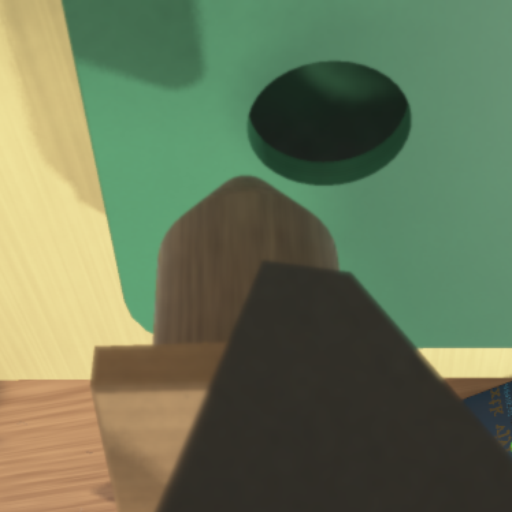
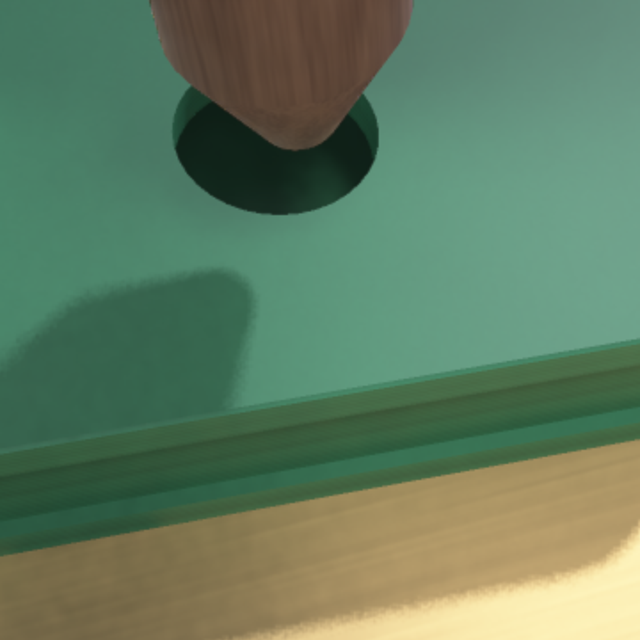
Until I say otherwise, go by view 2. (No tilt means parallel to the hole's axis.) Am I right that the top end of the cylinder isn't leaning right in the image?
Yes
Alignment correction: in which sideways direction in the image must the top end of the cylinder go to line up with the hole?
Right
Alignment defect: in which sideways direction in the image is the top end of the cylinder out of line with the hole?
Left
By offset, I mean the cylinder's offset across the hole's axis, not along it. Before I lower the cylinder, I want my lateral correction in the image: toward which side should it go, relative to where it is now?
The left.
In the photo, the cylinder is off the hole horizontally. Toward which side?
The right side
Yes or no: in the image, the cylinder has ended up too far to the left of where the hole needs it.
No
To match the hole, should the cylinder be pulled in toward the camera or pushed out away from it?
Pushed out
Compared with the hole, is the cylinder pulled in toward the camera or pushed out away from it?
Pulled in
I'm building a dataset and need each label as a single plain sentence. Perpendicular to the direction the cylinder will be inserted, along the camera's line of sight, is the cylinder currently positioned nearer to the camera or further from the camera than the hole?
It is positioned nearer to the camera.
